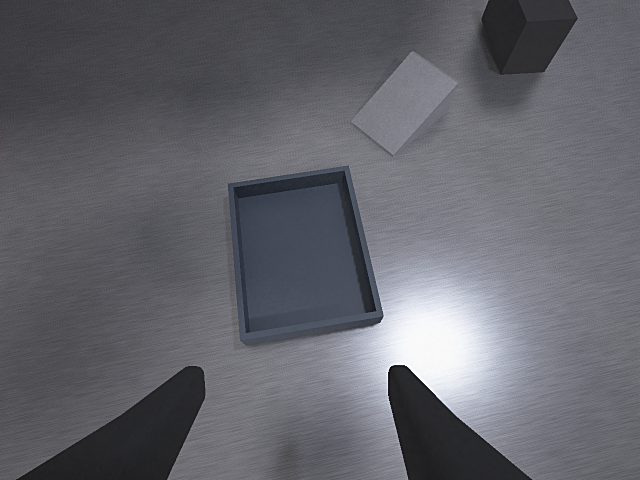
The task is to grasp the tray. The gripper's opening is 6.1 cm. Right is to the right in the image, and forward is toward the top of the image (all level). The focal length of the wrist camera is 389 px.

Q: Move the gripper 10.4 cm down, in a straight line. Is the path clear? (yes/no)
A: yes
